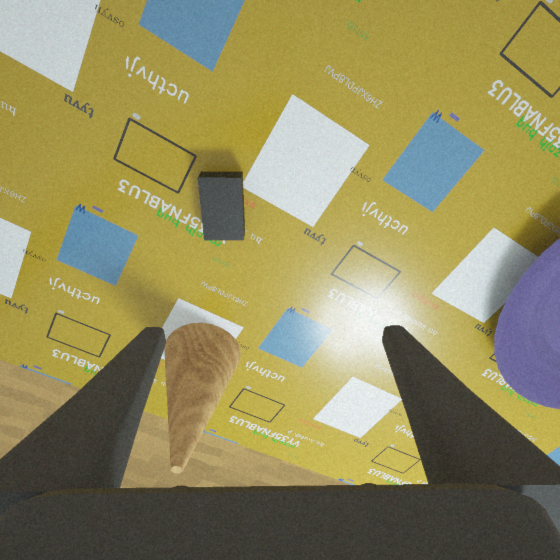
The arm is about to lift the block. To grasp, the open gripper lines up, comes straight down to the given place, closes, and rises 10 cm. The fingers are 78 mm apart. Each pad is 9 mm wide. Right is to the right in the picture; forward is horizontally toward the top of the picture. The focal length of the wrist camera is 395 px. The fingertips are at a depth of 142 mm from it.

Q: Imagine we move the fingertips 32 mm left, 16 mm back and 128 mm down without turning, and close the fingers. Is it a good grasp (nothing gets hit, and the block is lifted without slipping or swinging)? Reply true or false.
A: true
